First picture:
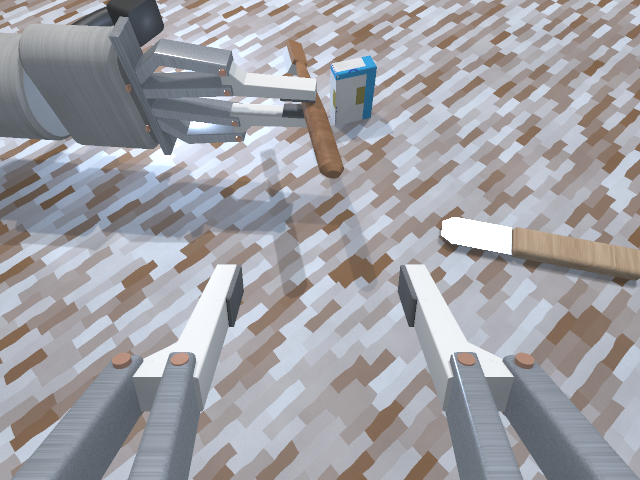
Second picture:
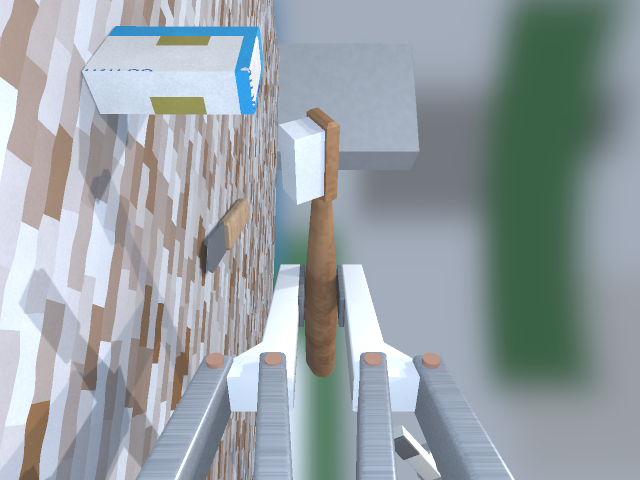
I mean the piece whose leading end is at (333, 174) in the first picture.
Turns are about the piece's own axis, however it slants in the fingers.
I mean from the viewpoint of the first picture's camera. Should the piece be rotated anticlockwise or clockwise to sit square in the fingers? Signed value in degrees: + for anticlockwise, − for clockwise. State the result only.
30
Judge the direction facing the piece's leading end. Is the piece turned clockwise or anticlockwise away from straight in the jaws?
clockwise
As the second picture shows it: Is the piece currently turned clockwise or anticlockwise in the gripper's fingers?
anticlockwise
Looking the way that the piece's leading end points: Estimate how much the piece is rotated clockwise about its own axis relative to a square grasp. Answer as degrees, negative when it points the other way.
-30
